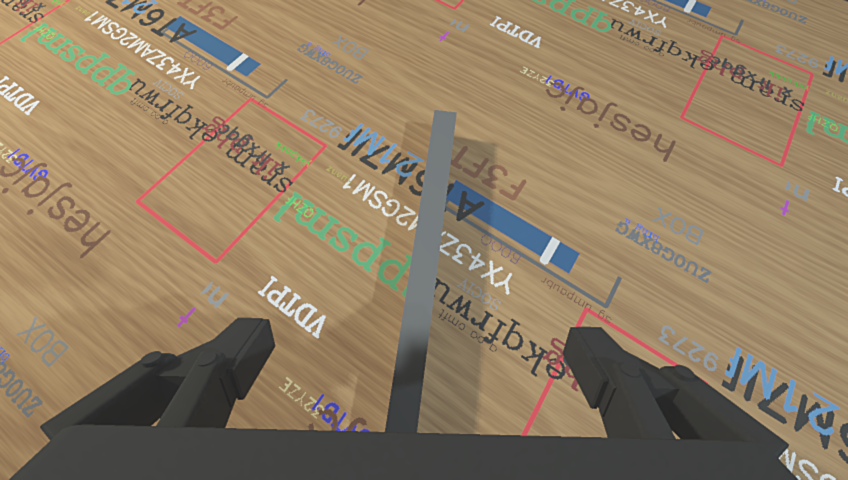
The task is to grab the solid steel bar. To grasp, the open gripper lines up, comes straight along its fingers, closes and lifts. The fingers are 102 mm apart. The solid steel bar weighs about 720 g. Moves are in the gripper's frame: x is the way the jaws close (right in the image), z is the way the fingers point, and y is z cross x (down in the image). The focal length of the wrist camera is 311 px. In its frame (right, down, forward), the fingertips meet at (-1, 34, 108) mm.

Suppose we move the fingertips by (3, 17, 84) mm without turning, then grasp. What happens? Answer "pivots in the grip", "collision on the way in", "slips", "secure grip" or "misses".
secure grip

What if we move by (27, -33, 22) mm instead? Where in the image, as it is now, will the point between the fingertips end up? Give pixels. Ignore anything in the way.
(497, 226)

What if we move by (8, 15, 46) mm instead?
(436, 293)

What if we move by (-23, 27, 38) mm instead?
(374, 321)

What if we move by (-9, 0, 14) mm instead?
(398, 309)
